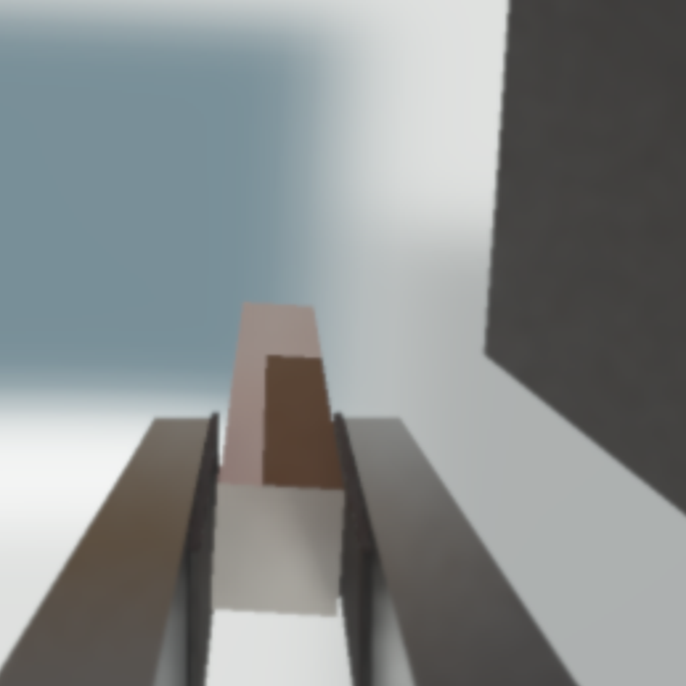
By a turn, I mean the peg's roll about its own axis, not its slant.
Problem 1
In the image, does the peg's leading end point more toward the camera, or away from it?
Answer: Away

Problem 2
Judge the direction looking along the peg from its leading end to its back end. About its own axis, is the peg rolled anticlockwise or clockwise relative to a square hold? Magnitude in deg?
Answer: Anticlockwise, 3 deg
